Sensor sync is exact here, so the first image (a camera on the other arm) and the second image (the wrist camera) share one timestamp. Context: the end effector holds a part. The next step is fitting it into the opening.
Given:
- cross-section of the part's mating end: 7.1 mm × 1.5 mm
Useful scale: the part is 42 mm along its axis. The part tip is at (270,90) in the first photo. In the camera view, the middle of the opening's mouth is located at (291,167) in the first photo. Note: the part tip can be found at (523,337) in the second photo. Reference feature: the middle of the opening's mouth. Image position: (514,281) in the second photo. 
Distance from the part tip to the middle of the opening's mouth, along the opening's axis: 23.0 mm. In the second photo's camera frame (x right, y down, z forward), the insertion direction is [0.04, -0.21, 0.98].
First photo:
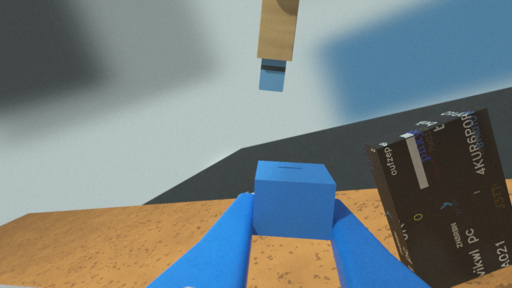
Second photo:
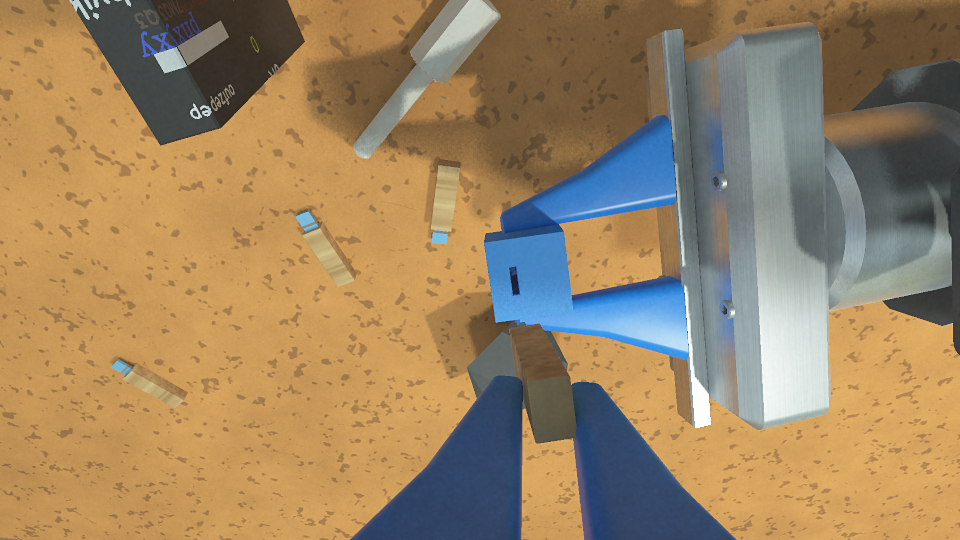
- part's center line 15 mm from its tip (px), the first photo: (276,37)
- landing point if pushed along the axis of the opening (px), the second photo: (520,308)

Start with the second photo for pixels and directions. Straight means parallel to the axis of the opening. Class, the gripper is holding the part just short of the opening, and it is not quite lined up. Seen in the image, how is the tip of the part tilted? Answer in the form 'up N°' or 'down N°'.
down 4°

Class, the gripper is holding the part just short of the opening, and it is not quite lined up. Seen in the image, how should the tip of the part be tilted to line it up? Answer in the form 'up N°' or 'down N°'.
up 4°
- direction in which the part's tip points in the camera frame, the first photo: [-0.10, 0.96, 0.27]

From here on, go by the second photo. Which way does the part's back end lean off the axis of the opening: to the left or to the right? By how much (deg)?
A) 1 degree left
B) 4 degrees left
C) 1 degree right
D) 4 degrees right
D

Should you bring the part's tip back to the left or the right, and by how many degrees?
The right, 4°
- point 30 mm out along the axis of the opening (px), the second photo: (517,314)
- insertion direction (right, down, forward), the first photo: [-0.04, 0.98, 0.19]

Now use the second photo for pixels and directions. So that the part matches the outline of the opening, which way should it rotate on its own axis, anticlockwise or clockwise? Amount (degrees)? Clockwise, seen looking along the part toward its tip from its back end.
0 degrees

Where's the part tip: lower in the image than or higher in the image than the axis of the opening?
lower

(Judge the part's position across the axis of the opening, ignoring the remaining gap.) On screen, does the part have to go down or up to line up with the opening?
Up

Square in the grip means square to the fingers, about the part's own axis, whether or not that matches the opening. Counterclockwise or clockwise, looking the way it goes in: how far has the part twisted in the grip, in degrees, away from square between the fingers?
counterclockwise, 12 degrees
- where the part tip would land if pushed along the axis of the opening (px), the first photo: (266,166)
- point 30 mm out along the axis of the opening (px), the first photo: (297,67)
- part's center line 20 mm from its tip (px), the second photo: (534,365)

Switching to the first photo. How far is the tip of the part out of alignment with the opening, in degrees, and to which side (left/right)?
4 degrees, left

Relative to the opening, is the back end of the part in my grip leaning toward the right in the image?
Yes
